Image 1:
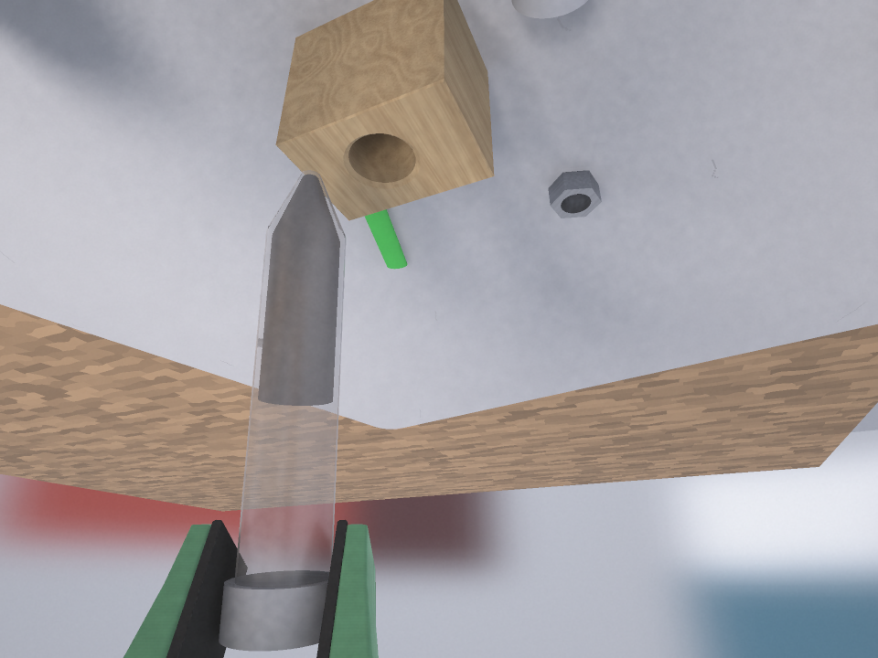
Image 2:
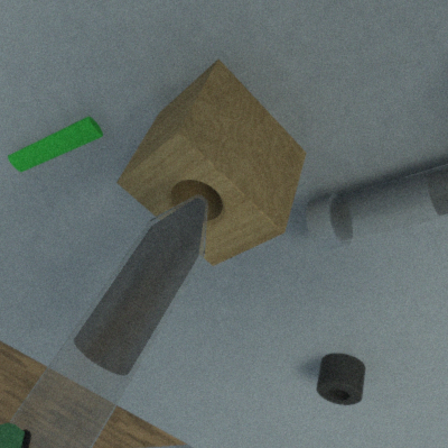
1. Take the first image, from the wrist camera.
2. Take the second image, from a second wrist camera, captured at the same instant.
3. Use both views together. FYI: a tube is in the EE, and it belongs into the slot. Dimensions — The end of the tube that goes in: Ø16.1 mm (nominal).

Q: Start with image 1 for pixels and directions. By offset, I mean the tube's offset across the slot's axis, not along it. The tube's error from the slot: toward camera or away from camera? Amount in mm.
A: Toward camera, 10 mm.
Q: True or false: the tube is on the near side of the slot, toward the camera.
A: True
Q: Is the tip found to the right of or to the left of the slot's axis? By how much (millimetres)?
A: Left, 16 mm
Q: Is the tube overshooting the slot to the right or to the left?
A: left
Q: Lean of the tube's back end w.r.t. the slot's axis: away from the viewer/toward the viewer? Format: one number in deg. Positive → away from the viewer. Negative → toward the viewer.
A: +10
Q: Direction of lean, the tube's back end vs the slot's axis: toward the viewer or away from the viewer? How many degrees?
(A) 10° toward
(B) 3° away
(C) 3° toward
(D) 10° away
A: D
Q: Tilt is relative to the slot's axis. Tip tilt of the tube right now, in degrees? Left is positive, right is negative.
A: +3°
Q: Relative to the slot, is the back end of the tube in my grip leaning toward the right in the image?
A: Yes
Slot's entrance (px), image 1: (382, 162)
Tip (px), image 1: (310, 175)
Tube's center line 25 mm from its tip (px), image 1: (303, 284)
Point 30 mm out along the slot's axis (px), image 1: (375, 263)
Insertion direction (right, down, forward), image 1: [0.00, -0.90, 0.45]
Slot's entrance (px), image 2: (195, 203)
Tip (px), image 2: (200, 200)
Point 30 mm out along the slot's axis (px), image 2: (162, 277)
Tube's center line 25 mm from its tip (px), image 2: (154, 273)
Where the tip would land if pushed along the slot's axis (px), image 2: (217, 162)
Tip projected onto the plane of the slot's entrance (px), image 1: (318, 122)
